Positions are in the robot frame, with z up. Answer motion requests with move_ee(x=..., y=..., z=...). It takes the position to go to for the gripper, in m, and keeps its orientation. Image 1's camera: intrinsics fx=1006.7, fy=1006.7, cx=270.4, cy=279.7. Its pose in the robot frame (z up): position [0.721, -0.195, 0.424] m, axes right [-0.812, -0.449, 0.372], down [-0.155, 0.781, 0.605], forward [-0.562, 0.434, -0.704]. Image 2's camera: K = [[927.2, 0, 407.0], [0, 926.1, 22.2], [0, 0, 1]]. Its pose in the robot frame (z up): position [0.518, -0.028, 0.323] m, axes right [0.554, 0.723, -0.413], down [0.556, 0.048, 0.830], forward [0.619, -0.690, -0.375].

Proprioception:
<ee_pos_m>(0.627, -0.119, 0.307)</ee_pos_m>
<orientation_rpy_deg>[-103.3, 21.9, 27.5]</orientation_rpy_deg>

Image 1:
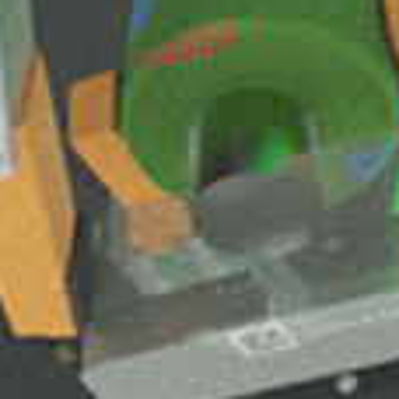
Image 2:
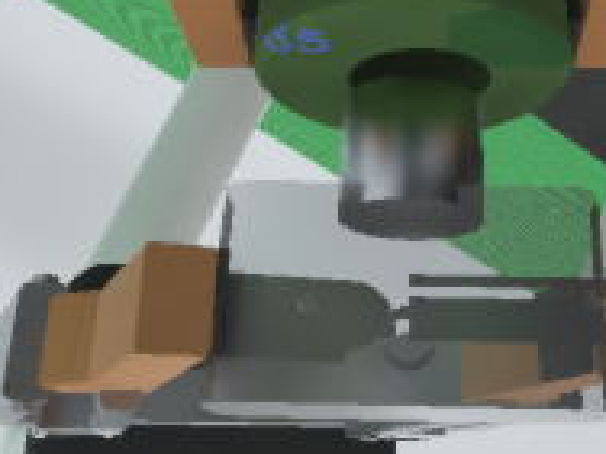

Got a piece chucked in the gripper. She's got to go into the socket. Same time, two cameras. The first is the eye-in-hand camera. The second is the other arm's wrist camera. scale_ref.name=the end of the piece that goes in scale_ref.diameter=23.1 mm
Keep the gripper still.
move_ee(x=0.627, y=-0.119, z=0.307)
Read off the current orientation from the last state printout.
[-103.3, 21.9, 27.5]
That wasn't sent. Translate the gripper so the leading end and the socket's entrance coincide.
move_ee(x=0.624, y=-0.116, z=0.304)
